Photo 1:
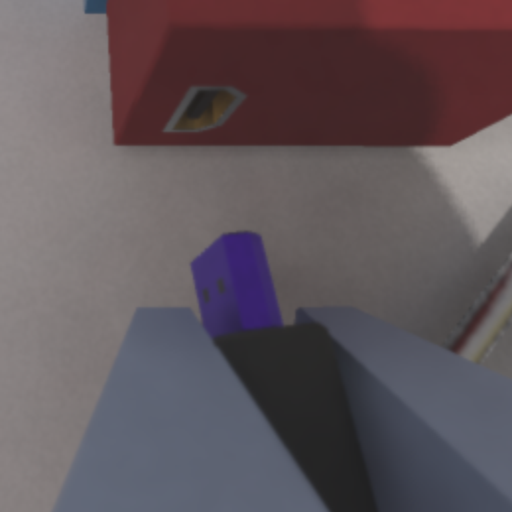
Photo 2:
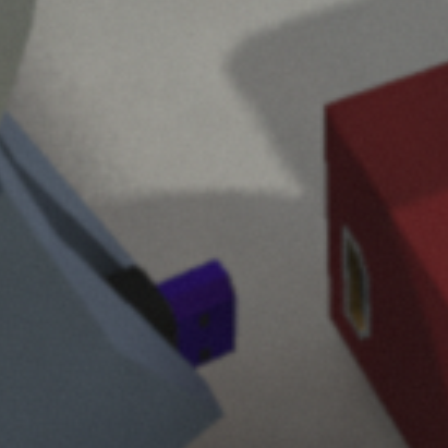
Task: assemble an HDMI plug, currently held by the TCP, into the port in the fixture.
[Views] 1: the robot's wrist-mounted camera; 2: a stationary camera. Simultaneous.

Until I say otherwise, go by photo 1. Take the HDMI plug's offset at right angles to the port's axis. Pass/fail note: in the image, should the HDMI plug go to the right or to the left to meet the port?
To the left
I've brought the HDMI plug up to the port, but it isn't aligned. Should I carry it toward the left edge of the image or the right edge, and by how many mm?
The left edge, 0.7 mm
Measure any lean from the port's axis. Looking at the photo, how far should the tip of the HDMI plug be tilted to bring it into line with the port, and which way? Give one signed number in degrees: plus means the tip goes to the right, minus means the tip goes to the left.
7°
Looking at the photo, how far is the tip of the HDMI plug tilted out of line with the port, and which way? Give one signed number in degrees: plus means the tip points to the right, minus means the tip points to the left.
-7°
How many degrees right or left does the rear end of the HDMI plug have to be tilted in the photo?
7° left.
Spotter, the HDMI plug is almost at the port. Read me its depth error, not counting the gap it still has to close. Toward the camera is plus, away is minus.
+4.1 mm
